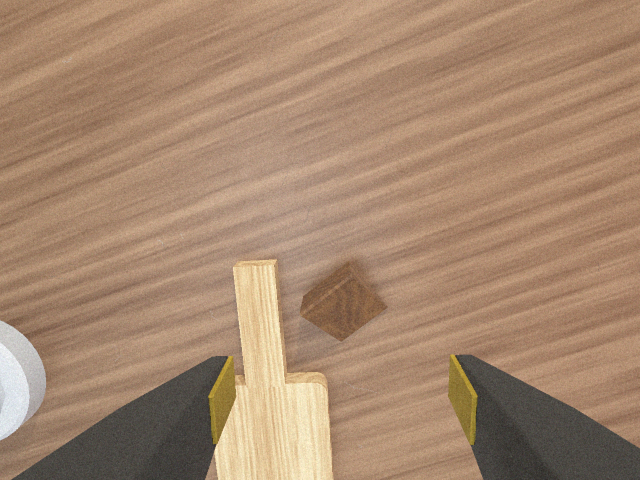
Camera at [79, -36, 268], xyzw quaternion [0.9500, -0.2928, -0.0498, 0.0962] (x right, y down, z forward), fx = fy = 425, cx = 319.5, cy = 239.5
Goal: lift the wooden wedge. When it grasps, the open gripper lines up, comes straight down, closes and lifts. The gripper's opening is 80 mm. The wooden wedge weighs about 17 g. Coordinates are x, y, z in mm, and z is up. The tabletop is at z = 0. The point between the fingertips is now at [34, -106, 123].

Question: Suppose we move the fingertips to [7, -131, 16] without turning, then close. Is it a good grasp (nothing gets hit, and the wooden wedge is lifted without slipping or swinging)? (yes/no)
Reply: no

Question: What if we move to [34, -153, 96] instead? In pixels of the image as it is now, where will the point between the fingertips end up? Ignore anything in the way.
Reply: [397, 423]

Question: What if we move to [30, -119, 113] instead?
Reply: [351, 391]
